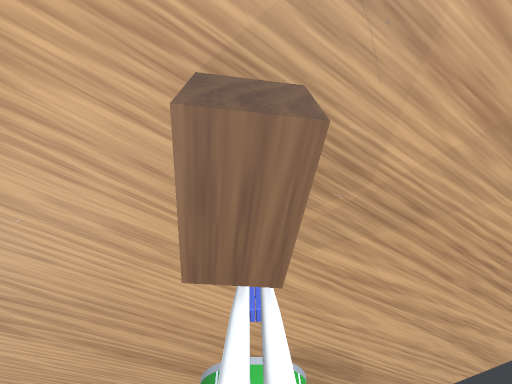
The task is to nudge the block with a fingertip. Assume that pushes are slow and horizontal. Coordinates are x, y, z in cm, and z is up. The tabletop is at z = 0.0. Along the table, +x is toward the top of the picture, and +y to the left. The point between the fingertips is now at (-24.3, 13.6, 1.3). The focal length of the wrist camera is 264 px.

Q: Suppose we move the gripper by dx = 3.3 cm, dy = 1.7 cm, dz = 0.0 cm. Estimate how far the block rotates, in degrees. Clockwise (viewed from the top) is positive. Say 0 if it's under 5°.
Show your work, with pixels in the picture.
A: The push goes from (254, 282) to (210, 229).
In the picture, it goes mostly up.
The center of mass is at (241, 186). Projected to the push's height, it's at (241, 181).
The push's line passes left of the center of mass.
Pushing up, left of the center of mass, turns it clockwise.
Answer: 11

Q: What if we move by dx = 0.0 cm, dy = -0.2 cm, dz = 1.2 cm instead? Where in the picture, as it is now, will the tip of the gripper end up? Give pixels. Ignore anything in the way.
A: (260, 305)
